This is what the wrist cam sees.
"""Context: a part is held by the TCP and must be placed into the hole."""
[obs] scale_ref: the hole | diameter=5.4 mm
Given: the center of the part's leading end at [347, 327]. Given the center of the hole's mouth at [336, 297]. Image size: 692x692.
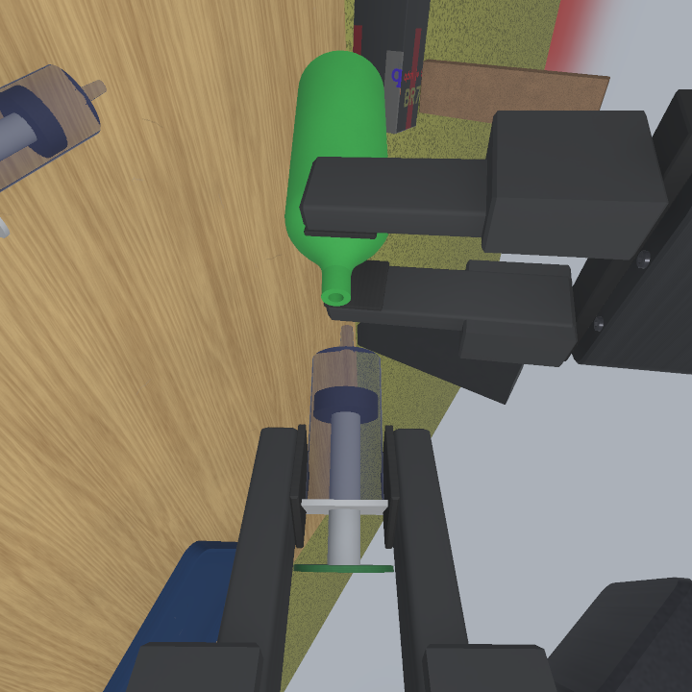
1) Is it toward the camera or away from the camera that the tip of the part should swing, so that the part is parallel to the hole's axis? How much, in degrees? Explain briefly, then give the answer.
Tip at [347, 327]
50 mm back along its center line: [344, 482]
If it were straight, that would be at [345, 480]
The difference has a component of 2.2 px away from the camera
At about 0.78 px/mm, that's 2.2 / 0.78 = 2.8 mm
Its rear end leans asin(2.8 / 50) = 3° that way, so its tip points toward the camera
Answer: 3° away
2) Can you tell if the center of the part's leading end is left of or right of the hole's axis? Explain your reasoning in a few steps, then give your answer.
Tip at [347, 327], hole at [336, 297]
Gap along the axis ≈ 11.9 mm
Pushed straight in, it lands at [347, 298]
Its miss has a component of 11.4 px right
Scale that way ≈ 2.89 px/mm
Offset = 11.4 / 2.89 = 3.9 mm
Answer: Right
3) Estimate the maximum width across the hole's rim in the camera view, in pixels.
16
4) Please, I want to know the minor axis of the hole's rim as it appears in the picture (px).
9
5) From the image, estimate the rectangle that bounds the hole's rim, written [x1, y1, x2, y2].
[328, 293, 343, 302]
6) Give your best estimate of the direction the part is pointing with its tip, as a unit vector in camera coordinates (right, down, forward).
[0.01, -0.90, 0.44]
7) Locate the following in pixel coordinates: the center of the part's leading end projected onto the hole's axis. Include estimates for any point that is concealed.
[335, 327]
